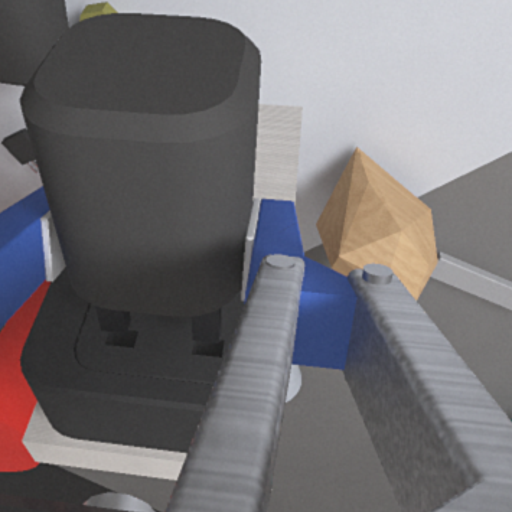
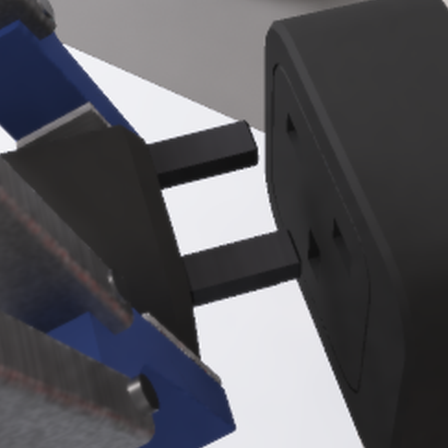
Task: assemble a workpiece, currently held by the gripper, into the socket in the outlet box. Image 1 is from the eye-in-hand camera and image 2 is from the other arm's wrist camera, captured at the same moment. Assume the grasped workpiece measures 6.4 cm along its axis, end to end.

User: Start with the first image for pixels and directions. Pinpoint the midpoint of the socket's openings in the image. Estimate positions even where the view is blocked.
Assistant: (172, 312)
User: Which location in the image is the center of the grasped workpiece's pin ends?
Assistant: (168, 301)
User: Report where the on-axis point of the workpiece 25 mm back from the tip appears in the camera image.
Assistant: (161, 227)
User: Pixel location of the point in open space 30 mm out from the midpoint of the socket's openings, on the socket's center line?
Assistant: (160, 230)
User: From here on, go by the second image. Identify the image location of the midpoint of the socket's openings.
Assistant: (315, 228)
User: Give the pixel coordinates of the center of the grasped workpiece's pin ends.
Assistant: (276, 232)
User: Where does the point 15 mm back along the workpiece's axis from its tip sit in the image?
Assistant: (183, 256)
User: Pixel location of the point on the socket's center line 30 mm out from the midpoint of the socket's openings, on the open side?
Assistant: (130, 275)
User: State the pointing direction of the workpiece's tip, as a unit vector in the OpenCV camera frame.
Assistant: [0.96, -0.24, 0.16]
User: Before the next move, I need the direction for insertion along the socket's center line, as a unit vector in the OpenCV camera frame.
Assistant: [0.95, -0.23, 0.20]
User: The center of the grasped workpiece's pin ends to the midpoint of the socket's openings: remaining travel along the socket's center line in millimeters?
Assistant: 6.5 mm
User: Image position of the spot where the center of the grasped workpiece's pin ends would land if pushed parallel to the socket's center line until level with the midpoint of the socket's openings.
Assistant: (315, 222)
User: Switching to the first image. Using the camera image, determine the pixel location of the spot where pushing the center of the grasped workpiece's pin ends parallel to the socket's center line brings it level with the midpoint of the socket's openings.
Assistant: (171, 316)
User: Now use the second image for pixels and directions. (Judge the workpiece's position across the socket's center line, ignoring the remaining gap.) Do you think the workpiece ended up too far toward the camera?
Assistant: Yes
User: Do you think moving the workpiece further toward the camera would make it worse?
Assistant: Yes
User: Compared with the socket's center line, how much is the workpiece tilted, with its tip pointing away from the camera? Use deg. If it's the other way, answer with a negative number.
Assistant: -2
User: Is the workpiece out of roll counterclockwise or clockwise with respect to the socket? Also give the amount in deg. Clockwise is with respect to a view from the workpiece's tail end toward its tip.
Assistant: 1° counterclockwise
